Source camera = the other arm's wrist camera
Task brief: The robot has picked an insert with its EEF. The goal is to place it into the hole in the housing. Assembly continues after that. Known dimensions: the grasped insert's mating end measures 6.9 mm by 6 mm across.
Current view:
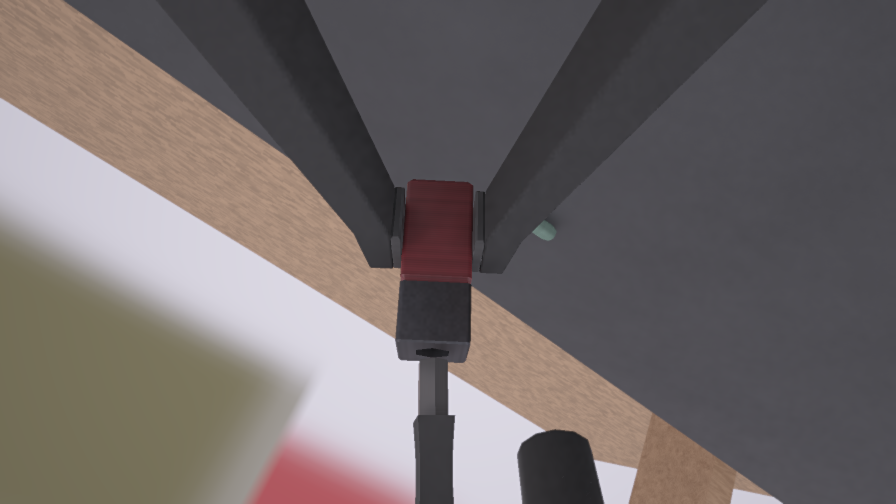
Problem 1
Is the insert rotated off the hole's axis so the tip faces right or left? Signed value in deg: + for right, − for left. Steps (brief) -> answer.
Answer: Tip at (432, 361)
20 mm back along its center line: (433, 459)
If it were straight, that would be at (428, 459)
The difference has a component of 5.3 px right
At about 4.98 px/mm, that's 5.3 / 4.98 = 1.1 mm
Its rear end leans asin(1.1 / 20) = 3° that way, so its tip points left
Final answer: -3
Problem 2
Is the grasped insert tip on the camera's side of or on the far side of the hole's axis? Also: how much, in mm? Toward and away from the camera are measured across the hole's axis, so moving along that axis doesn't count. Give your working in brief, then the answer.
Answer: Tip at (432, 361), hole at (432, 353)
Gap along the axis ≈ 1.1 mm
Pushed straight in, it lands at (433, 356)
Its miss has a component of 3.0 px away from the camera
Scale that way ≈ 1.18 px/mm
Offset = 3.0 / 1.18 = 2.5 mm
Final answer: 2.5 mm to the far side
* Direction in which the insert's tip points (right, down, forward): [-0.02, -0.91, 0.42]
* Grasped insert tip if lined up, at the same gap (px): (432, 358)
